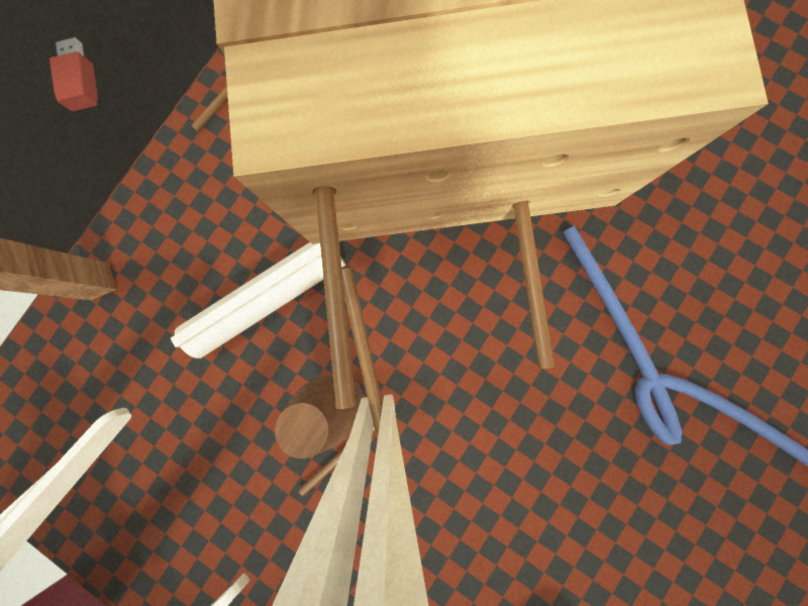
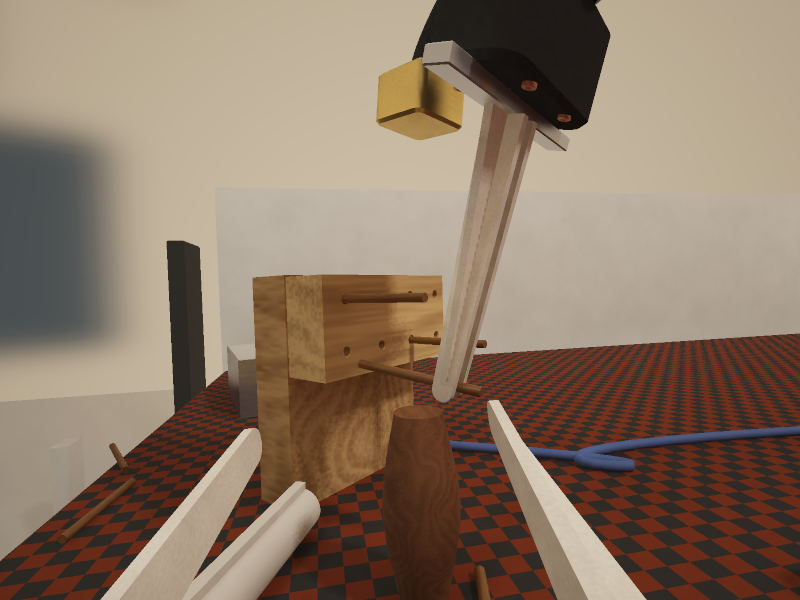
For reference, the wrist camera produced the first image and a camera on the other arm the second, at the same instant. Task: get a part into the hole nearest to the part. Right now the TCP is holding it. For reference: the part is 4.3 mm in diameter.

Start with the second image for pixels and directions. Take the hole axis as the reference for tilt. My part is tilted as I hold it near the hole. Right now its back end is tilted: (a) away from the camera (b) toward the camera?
a
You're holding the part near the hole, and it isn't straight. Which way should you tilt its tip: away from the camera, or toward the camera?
away
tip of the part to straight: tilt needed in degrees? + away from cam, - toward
+7°
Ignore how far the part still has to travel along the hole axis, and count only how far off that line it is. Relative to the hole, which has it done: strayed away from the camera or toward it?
toward
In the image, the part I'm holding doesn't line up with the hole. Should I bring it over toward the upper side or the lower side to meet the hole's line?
upper
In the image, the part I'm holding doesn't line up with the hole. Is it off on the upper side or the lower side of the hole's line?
lower
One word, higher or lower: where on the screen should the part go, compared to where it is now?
higher
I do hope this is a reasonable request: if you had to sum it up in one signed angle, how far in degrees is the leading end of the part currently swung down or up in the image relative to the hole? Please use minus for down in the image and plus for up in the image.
+6°
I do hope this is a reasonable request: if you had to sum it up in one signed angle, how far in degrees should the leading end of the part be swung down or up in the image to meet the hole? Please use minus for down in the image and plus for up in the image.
-6°
